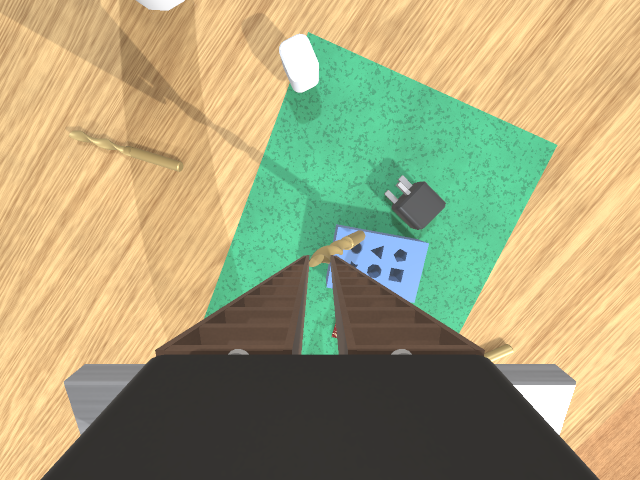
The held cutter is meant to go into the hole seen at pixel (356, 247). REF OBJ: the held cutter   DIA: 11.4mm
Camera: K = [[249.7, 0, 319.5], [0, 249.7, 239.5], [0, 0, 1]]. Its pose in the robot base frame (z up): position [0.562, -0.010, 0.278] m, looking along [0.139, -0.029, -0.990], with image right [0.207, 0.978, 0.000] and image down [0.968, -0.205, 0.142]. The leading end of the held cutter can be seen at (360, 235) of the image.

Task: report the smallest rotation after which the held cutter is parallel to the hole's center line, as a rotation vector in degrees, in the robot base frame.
[-20, 4, 0]

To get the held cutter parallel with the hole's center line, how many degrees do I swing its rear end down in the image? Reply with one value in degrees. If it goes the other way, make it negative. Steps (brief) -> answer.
Leading end at (360, 235)
50 mm back along its center line: (347, 242)
If it were straight, that would be at (369, 243)
The difference has a component of 0.0 px down in the image
At about 1.19 px/mm, that's 0.0 / 1.19 = 0.0 mm
Its rear end leans asin(0.0 / 50) = 0° that way
Answer: 0

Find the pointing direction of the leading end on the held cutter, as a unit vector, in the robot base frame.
[0.07, 0.35, -0.94]

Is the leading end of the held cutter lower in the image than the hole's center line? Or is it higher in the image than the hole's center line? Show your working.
Leading end at (360, 235), hole at (356, 247)
Gap along the axis ≈ 8.8 mm
Pushed straight in, it lands at (358, 234)
Its miss has a component of 13.0 px up in the image
Scale that way ≈ 0.93 px/mm
Offset = 13.0 / 0.93 = 14.0 mm
Answer: higher

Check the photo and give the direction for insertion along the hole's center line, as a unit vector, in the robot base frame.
[0.00, 0.00, -1.00]

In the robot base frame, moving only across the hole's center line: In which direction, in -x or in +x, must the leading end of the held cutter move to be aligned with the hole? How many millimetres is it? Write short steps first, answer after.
Move right ≈ -2.2 mm, along [0.21, 0.98, 0.00]
Move down in the image ≈ 14.0 mm, along [0.98, -0.21, 0.00]
x: -2.2 × 0.21 + 14.0 × 0.98 = 13.3 mm
Answer: 13.3 mm +x

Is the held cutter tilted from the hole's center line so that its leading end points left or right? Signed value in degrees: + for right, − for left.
21

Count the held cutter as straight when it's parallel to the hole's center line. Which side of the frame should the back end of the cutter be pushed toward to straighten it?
Right

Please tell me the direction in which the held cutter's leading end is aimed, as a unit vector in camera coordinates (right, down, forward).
[0.35, -0.13, 0.93]

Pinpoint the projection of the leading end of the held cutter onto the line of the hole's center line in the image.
(357, 249)
